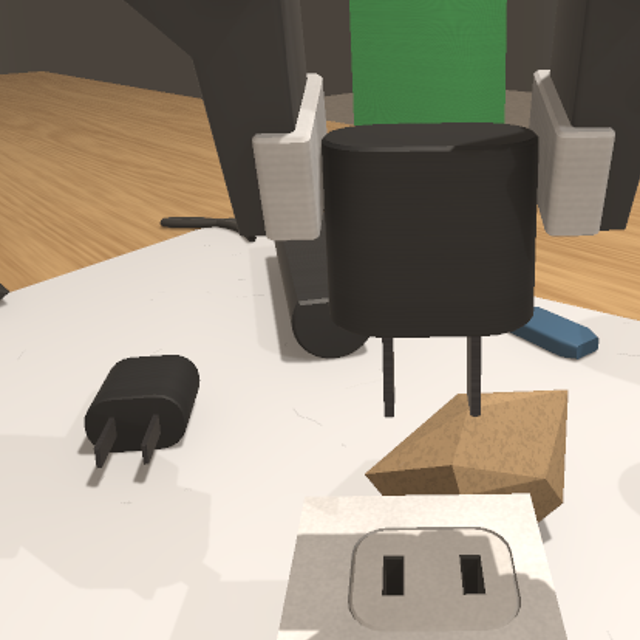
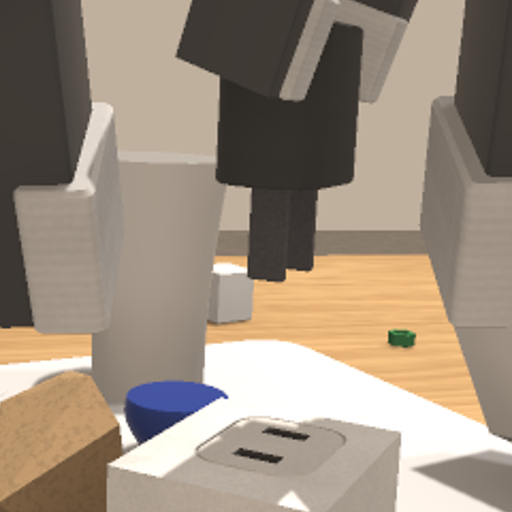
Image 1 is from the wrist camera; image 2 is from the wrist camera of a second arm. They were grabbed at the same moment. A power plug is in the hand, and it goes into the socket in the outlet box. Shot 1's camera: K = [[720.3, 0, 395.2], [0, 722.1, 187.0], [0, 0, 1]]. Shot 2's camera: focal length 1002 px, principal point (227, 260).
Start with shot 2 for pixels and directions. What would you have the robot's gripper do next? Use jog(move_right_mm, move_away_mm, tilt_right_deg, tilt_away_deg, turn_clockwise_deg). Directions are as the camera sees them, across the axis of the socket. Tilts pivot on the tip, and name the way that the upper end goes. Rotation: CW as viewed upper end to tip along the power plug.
jog(0.2, -0.2, 0, 0, 0)
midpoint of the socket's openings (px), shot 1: (432, 574)
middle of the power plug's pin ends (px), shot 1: (431, 406)
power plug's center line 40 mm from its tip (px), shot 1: (429, 147)
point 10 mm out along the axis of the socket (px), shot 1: (432, 521)
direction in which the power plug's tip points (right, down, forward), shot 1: [0.02, 0.97, 0.25]
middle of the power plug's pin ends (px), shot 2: (280, 274)
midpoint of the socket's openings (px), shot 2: (272, 444)
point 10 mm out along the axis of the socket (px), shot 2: (275, 389)
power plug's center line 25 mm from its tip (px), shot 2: (289, 126)
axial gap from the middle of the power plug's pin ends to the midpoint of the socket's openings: 30.2 mm
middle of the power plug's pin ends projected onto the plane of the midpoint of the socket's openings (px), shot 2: (271, 444)
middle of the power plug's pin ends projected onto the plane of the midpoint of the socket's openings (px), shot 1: (433, 572)
